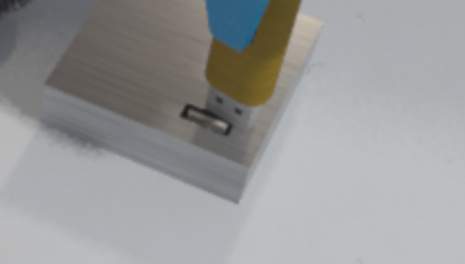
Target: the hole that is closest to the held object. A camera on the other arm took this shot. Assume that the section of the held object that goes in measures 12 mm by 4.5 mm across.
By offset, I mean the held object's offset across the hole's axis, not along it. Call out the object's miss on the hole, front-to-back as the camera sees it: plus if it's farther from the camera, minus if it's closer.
+2.9 mm

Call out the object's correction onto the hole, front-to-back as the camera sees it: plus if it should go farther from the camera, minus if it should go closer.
-2.9 mm

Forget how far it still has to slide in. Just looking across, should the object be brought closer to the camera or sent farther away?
closer

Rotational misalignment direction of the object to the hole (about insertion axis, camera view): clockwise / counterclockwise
clockwise

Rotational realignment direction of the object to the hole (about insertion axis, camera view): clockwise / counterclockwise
counterclockwise

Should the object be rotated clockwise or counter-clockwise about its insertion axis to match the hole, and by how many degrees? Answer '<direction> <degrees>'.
counter-clockwise 12

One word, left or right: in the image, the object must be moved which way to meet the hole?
left

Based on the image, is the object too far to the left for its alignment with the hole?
No
